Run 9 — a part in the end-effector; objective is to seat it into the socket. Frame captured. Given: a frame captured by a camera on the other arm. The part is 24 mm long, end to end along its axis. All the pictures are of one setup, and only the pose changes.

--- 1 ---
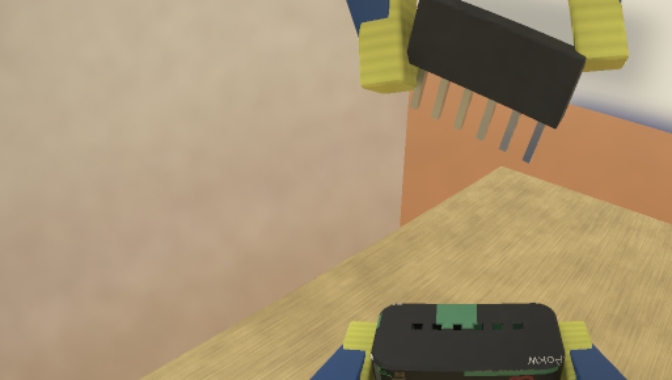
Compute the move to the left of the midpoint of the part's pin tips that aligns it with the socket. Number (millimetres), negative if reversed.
0.1
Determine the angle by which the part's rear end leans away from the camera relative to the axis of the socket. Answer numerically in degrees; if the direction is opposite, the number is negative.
-12
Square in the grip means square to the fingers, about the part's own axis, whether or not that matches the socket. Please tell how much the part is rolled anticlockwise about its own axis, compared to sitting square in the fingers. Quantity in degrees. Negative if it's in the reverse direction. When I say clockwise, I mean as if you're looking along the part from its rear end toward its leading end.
-15
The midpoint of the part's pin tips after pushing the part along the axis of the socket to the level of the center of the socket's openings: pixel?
(467, 326)
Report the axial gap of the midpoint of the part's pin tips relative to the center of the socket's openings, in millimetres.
51.1

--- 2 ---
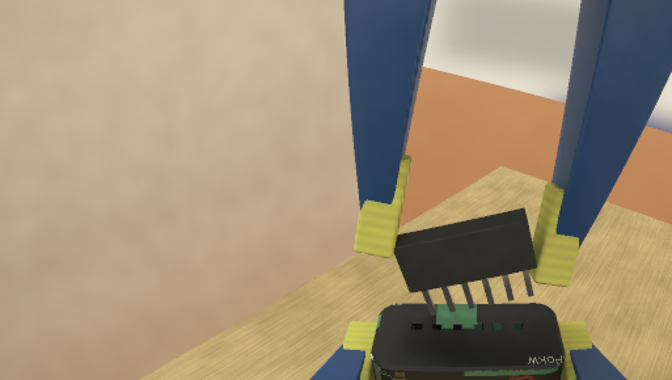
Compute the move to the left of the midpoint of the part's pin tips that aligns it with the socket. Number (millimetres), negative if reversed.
3.5
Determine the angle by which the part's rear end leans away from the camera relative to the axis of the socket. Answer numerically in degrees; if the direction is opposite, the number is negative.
-1
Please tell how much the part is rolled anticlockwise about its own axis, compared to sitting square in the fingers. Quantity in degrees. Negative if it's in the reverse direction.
0
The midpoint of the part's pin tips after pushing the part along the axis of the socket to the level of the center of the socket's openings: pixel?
(481, 314)
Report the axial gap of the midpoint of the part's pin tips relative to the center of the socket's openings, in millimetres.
3.4

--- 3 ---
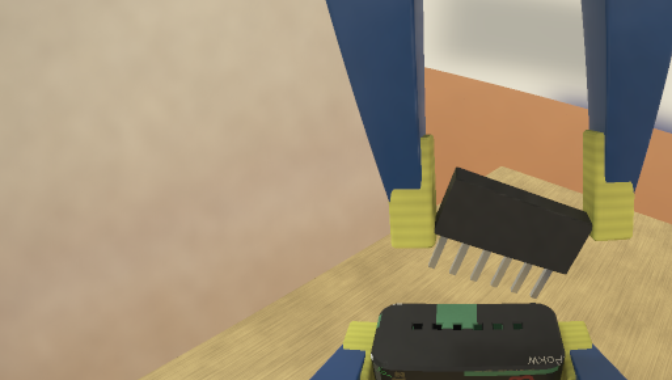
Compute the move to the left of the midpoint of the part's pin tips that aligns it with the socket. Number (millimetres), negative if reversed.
3.7
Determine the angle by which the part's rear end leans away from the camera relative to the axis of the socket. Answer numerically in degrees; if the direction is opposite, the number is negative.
1
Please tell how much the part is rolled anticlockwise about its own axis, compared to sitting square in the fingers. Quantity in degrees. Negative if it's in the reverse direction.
0
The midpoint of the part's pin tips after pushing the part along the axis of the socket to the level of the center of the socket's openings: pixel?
(482, 329)
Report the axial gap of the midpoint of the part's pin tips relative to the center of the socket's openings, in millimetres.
15.4

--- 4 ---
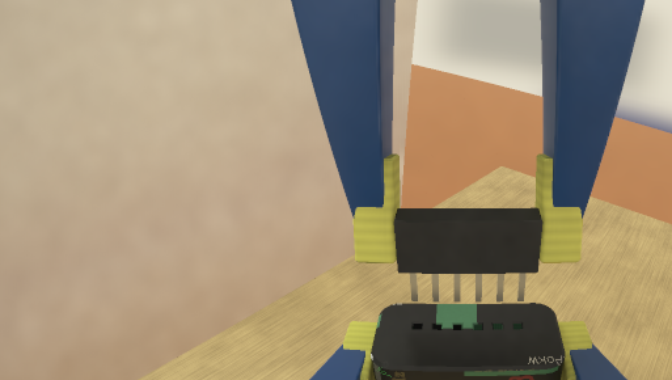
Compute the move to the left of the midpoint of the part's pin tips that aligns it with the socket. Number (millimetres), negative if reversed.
0.0
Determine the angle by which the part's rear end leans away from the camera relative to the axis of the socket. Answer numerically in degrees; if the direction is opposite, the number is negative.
0
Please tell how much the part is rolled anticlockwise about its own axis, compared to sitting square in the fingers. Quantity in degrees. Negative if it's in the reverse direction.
0
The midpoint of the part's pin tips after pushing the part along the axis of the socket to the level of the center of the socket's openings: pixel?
(467, 326)
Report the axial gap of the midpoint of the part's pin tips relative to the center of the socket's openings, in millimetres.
8.8

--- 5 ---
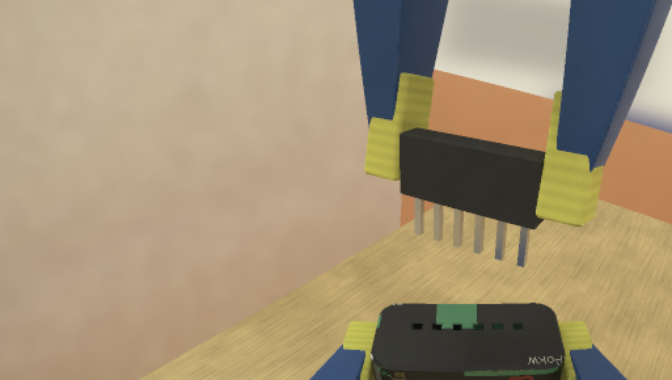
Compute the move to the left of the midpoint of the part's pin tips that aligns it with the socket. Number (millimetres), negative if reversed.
-0.1
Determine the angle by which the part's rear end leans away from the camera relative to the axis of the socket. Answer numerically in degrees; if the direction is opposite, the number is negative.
4
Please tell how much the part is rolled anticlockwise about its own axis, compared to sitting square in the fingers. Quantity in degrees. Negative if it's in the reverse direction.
0
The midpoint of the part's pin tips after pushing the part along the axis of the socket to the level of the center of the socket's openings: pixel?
(467, 334)
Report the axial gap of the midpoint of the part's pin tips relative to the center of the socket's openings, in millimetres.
25.9
